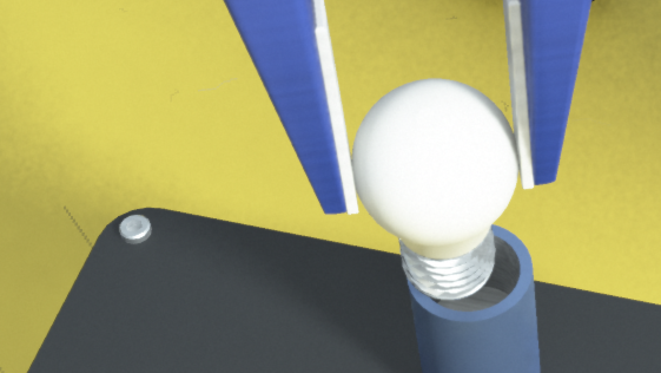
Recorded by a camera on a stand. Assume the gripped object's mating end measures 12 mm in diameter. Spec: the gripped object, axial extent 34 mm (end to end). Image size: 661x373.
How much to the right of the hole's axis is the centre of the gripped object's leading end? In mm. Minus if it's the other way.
-2
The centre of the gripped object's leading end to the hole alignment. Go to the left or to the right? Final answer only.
Right
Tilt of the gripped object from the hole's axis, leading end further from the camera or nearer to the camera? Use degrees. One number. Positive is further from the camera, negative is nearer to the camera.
+11
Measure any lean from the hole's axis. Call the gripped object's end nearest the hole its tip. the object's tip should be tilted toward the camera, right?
yes
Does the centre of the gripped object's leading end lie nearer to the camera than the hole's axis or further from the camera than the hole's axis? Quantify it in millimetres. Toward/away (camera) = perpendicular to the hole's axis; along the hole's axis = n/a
Nearer, 2 mm
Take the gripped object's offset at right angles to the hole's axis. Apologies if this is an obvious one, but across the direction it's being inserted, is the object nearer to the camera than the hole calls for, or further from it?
nearer
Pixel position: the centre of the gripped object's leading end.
x=449, y=261
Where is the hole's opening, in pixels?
x=469, y=270
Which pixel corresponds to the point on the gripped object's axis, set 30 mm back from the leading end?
x=431, y=138
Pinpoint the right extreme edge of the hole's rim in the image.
x=520, y=264
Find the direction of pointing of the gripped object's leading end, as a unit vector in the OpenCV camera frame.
[0.04, 0.44, 0.90]
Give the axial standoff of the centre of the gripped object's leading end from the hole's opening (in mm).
5 mm
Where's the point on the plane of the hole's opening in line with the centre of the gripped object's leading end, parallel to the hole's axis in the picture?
x=452, y=284
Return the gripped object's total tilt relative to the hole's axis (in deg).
11°
